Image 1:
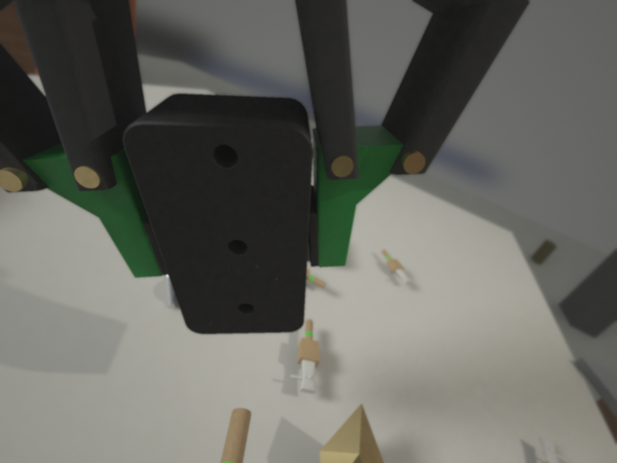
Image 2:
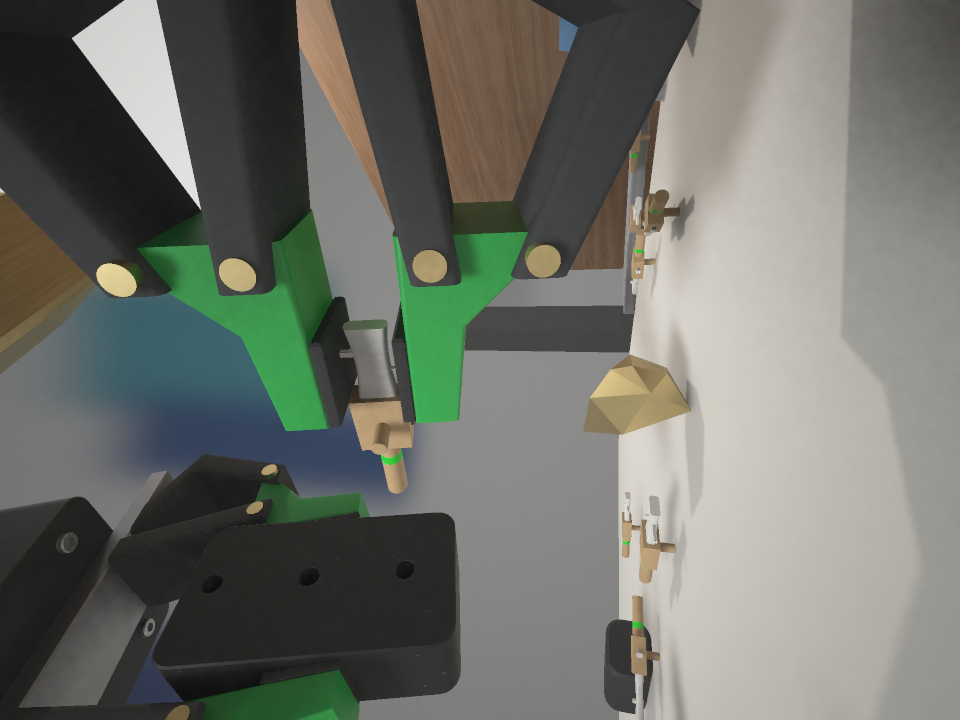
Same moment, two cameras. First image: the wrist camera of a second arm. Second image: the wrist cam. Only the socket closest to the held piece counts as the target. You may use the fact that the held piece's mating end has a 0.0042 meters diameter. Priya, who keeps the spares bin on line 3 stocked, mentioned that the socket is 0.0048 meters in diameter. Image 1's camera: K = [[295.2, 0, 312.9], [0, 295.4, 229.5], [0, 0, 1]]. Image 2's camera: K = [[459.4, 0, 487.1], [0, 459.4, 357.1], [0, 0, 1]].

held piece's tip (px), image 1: [241, 412]
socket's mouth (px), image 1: [245, 309]
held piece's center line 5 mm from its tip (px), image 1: [236, 438]
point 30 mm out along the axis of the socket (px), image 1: [227, 427]
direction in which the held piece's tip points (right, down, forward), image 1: [0.03, -0.60, 0.80]
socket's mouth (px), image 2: [404, 569]
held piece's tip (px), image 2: [398, 485]
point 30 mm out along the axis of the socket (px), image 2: [388, 483]
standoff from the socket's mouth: 2.66 cm
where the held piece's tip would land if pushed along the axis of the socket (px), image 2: [411, 560]
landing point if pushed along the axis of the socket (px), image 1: [254, 312]
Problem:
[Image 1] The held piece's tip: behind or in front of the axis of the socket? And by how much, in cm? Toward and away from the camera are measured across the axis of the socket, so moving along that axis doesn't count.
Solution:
0.10 cm behind
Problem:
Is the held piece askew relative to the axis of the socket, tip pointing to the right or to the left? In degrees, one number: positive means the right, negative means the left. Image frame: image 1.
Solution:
+5
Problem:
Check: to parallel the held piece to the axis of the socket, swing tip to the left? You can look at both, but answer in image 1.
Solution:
yes
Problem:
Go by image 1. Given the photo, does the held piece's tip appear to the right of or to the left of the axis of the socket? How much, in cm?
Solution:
0.25 cm right
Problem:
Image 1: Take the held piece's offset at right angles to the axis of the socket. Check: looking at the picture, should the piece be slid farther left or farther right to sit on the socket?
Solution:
Farther left
